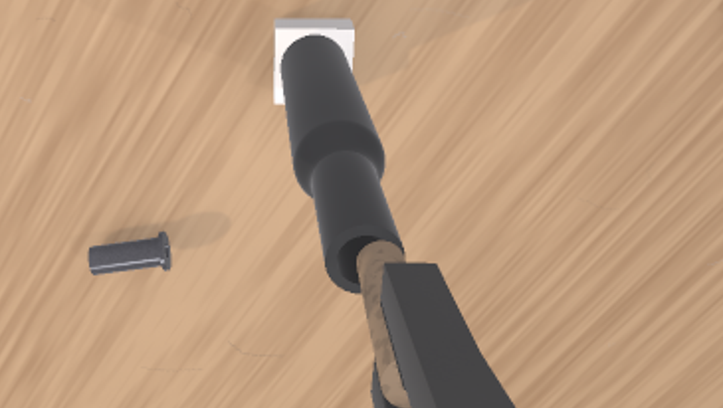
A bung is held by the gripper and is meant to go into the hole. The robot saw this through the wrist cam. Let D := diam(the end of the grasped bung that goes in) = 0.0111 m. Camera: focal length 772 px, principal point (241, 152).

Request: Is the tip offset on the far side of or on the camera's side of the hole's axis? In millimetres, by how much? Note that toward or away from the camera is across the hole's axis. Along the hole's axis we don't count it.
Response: 1.0 mm to the far side
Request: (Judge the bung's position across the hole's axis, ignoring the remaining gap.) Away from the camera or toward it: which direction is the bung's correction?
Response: Toward the camera.
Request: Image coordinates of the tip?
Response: (380, 261)
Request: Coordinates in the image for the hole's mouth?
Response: (365, 260)
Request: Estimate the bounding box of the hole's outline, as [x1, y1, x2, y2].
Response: [336, 235, 393, 284]
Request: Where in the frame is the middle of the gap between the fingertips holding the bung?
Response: (402, 330)
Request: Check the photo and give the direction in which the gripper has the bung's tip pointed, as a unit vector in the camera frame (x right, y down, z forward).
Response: [0.01, -0.40, 0.92]
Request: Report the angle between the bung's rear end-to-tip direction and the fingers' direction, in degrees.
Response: 0.0
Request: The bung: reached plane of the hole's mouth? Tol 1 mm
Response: yes
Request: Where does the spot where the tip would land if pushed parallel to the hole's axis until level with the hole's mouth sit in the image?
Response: (379, 260)
